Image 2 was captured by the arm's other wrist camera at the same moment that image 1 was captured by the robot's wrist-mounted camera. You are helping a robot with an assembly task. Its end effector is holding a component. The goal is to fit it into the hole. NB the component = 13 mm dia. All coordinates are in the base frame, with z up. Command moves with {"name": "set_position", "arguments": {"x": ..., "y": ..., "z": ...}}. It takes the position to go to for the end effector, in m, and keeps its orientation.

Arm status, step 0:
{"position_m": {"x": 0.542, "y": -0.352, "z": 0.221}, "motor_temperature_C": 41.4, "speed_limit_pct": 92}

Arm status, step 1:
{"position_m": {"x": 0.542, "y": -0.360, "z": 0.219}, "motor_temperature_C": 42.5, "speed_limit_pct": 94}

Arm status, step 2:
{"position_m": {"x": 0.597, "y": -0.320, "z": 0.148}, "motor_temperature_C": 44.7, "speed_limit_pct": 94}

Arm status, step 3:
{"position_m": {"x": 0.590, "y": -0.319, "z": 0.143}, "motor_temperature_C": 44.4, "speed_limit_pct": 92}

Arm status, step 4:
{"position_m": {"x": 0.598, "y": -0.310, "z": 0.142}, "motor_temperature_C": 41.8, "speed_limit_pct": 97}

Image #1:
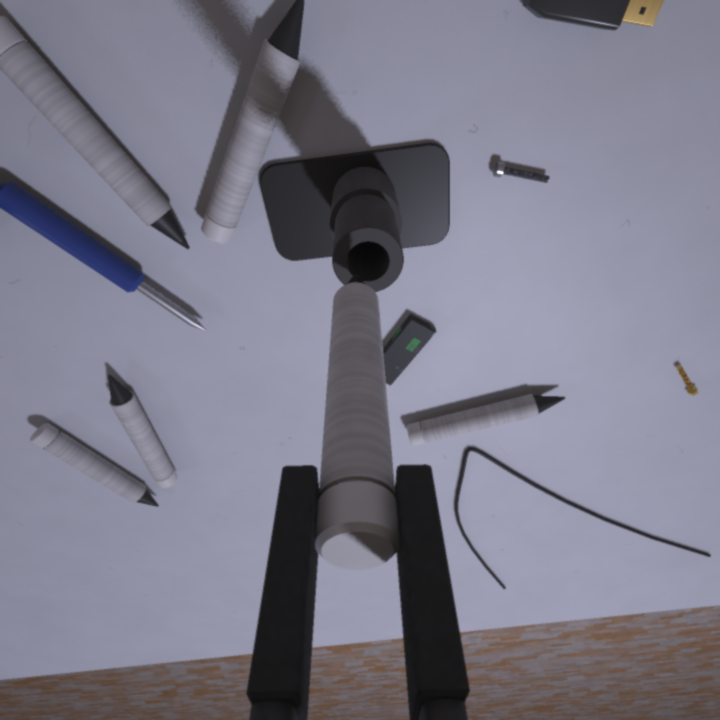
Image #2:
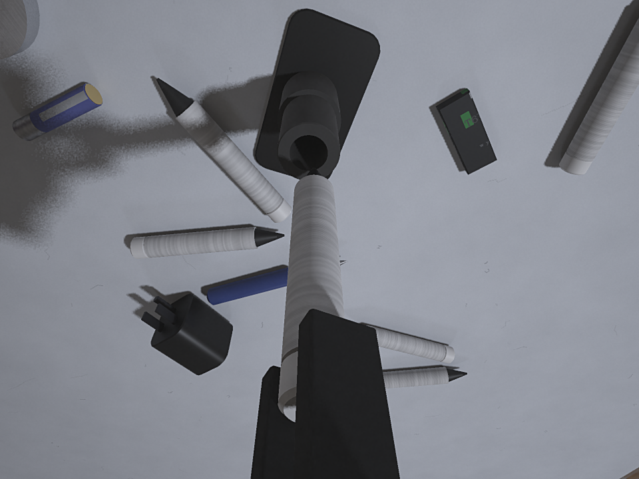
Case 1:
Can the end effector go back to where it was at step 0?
{"name": "set_position", "arguments": {"x": 0.542, "y": -0.352, "z": 0.221}}
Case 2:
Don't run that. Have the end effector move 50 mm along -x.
{"name": "set_position", "arguments": {"x": 0.548, "y": -0.310, "z": 0.142}}
